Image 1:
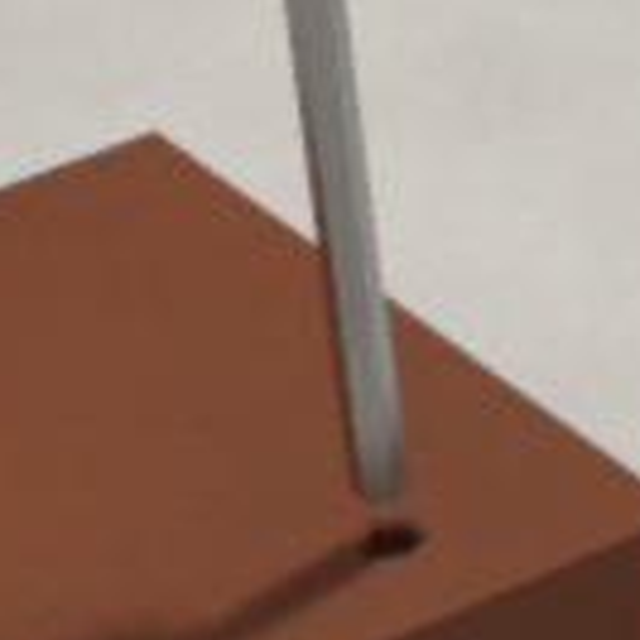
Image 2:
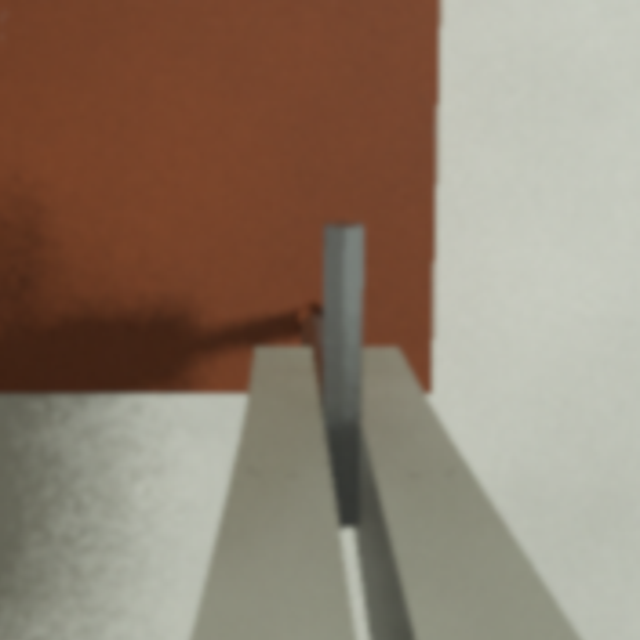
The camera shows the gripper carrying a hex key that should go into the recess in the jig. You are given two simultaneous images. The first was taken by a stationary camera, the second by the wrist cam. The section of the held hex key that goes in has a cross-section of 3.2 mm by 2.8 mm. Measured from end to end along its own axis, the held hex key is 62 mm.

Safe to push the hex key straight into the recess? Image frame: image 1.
Yes. It's lined up and straight, so slide it straight in.
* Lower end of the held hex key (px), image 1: (380, 490)
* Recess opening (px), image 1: (387, 538)
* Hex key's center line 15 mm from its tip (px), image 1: (347, 247)
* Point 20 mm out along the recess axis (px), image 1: (346, 216)
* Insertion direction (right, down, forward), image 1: [0.08, 0.89, 0.45]
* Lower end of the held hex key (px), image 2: (313, 326)
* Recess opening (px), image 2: (313, 320)
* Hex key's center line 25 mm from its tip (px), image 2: (322, 382)
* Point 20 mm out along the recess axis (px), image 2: (319, 364)
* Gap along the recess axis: 3.1 mm
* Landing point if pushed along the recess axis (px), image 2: (312, 320)
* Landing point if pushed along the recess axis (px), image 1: (386, 538)
